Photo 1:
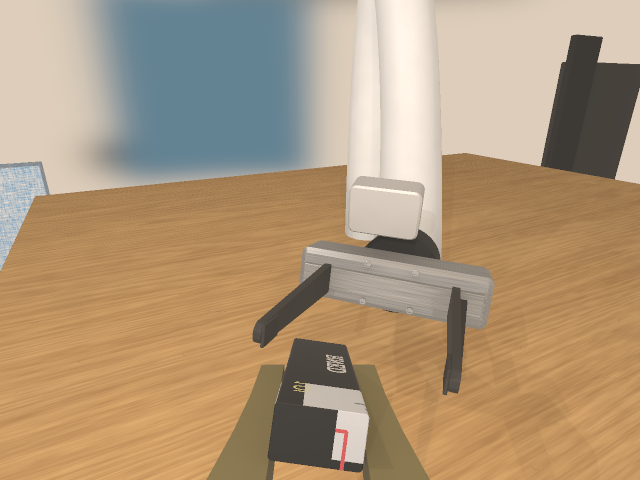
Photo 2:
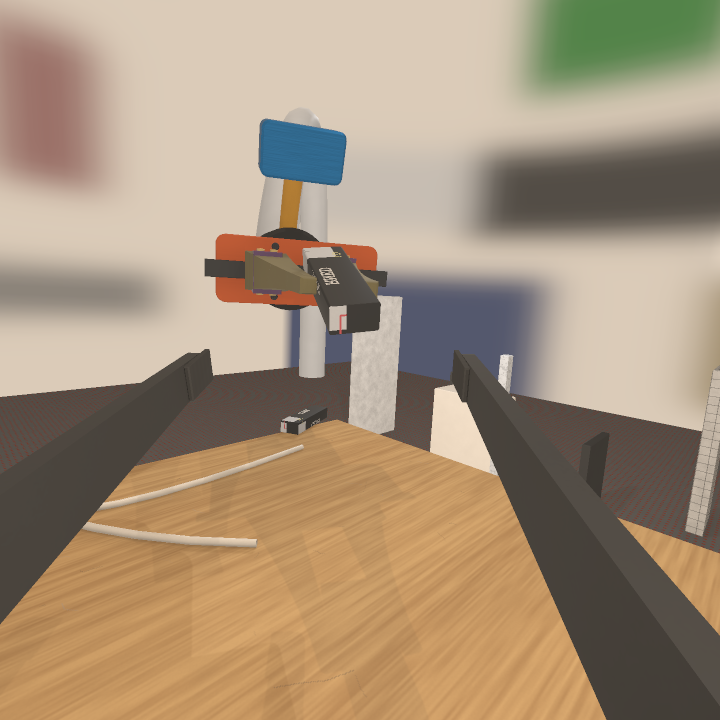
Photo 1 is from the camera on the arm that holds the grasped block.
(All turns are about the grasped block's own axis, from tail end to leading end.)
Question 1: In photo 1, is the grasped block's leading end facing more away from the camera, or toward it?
away

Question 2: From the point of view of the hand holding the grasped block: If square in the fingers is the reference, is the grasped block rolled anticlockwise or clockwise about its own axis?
clockwise

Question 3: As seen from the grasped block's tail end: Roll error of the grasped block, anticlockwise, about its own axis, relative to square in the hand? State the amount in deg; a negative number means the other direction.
-8

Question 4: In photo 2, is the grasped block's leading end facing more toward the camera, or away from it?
toward

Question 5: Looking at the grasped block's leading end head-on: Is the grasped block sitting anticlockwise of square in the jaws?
yes

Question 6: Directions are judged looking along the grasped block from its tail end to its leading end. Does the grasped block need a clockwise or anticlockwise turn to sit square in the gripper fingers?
anticlockwise
